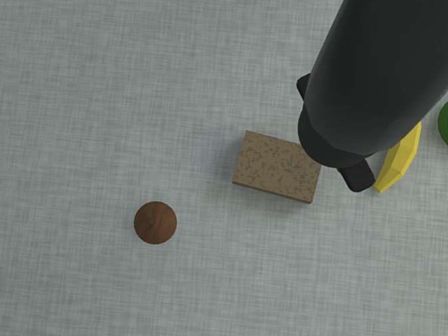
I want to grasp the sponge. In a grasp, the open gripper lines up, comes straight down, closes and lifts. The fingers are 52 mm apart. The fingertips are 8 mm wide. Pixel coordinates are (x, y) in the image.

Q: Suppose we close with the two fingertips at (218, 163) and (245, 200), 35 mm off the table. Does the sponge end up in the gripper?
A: No.
